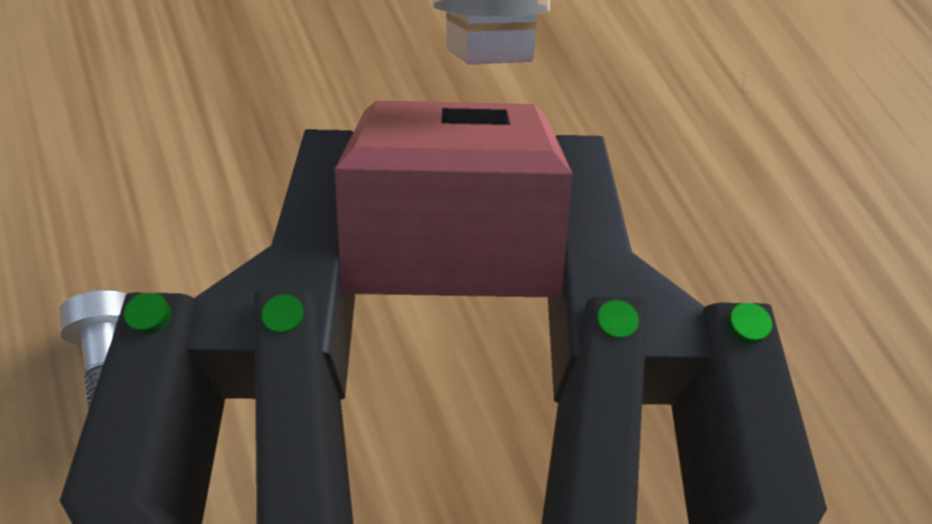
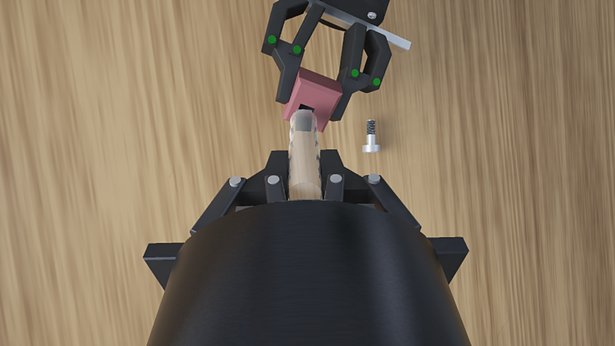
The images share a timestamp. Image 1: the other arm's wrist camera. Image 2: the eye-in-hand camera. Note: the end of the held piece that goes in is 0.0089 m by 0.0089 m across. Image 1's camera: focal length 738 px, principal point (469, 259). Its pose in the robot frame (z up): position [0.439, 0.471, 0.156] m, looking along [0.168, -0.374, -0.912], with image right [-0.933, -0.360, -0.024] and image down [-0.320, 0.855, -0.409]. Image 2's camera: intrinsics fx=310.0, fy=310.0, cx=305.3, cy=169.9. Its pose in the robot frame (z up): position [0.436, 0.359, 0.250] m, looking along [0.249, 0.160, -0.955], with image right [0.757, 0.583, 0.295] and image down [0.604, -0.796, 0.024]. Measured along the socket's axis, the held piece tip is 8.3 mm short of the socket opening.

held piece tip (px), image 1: (488, 56)
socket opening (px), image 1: (475, 116)
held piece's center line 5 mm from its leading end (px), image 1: (490, 16)
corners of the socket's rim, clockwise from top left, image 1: (442, 107), (506, 109), (510, 125), (440, 123)
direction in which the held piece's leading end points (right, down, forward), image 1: [-0.03, 0.89, 0.45]
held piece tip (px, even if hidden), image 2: (303, 116)
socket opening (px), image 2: (304, 112)
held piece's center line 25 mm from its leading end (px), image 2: (304, 139)
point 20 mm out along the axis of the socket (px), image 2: (304, 130)
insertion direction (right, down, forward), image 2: [0.00, -0.64, 0.77]
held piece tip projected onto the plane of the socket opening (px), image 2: (303, 109)
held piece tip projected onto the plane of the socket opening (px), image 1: (486, 119)
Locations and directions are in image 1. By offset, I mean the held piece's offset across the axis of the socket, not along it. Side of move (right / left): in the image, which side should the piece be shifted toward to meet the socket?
Left
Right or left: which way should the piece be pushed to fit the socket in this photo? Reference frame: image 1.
It should be pushed to the left.
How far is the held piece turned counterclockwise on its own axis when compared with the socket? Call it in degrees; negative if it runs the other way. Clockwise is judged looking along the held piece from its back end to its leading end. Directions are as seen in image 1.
+18
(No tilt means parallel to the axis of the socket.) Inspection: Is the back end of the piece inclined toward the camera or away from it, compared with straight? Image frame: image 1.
The back end is inclined 3° toward the camera.
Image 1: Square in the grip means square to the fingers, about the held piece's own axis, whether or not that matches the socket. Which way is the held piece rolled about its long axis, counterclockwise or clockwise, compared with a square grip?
clockwise
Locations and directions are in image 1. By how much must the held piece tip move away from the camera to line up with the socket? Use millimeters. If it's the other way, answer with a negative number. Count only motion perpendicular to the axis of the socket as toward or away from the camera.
+2
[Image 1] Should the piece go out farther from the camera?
Yes
